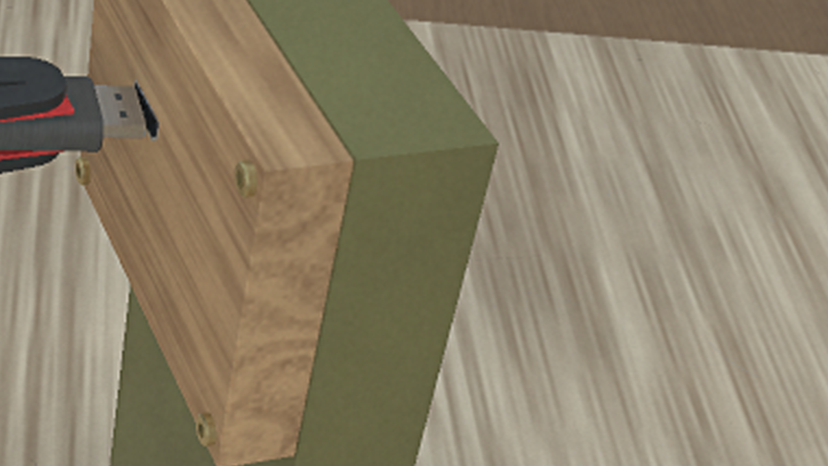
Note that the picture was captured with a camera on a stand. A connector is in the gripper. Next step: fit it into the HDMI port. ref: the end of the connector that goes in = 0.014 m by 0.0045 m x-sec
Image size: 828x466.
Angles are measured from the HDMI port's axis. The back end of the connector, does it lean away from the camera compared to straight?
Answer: Yes
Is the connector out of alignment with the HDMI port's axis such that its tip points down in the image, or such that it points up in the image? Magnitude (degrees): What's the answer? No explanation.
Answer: down, 7°
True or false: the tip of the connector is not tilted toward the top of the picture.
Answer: True
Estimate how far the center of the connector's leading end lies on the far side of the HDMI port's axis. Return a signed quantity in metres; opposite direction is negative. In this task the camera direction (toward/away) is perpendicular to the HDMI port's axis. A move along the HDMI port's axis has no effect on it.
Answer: 0.0001
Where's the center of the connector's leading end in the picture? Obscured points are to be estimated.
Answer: [140, 115]
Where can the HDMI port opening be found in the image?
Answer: [145, 113]
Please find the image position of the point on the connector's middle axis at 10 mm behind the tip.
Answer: [90, 113]
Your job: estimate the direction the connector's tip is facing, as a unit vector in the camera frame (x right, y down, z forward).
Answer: [0.97, 0.01, 0.26]
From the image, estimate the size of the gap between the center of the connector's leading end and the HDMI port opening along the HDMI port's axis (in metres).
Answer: 0.0012 m
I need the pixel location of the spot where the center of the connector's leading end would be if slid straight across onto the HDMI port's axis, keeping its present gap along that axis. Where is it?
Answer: [140, 113]
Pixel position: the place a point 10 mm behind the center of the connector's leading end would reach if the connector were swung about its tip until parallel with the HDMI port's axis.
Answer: [92, 119]
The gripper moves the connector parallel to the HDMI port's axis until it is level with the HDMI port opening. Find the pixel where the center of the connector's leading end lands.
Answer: [145, 114]
